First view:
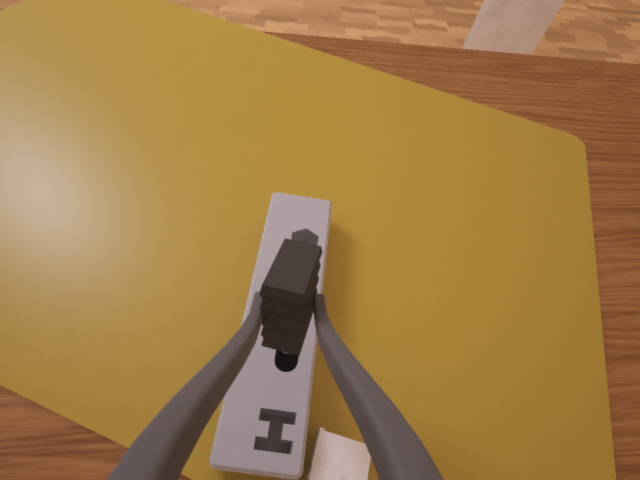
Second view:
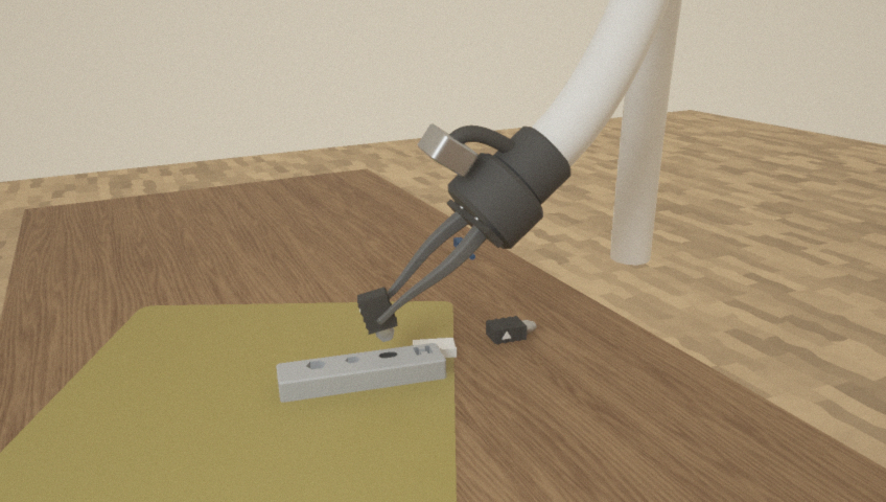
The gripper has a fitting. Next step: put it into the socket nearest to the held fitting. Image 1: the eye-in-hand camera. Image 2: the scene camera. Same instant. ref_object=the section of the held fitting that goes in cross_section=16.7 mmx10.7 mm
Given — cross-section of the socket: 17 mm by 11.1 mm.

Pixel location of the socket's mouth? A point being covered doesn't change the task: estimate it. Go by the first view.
(287, 353)

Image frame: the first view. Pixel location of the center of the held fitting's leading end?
(289, 342)

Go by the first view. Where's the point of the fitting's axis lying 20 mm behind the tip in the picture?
(290, 313)

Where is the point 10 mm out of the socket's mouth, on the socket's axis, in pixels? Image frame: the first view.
(288, 346)

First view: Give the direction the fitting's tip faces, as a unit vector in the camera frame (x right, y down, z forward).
[-0.08, 0.77, 0.64]

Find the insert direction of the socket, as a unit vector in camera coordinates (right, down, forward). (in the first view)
[-0.12, 0.56, 0.82]

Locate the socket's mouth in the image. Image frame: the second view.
(388, 354)

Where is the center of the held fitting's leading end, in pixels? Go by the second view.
(387, 338)

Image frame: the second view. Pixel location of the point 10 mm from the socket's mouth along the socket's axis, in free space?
(387, 344)

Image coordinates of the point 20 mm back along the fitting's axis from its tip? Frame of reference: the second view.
(380, 320)

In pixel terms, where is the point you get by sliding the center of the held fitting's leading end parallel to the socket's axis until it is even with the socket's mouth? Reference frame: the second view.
(388, 354)

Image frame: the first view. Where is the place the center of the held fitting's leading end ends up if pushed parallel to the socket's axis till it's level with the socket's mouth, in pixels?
(287, 353)

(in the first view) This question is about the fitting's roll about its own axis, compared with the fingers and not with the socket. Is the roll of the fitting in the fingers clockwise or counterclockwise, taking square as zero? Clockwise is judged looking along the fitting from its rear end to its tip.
clockwise

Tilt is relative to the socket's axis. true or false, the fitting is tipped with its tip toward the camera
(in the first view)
true

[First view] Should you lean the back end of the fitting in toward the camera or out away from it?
toward

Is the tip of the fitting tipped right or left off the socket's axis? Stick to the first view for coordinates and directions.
right

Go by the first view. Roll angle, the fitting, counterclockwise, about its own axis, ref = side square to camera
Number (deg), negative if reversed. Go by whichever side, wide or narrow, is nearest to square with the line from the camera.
-14

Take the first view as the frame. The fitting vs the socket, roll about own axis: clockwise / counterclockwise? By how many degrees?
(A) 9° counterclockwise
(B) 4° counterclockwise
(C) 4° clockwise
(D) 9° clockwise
D

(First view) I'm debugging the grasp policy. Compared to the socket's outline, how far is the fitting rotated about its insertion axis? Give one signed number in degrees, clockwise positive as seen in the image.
9°

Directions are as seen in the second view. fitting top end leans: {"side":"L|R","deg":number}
{"side":"L","deg":15}

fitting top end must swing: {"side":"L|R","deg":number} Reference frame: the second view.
{"side":"R","deg":15}

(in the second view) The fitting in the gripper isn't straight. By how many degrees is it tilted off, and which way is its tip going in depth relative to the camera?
6°, tip away from the camera

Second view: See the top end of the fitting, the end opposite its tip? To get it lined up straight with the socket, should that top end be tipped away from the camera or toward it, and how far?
Away from the camera, 6 degrees.
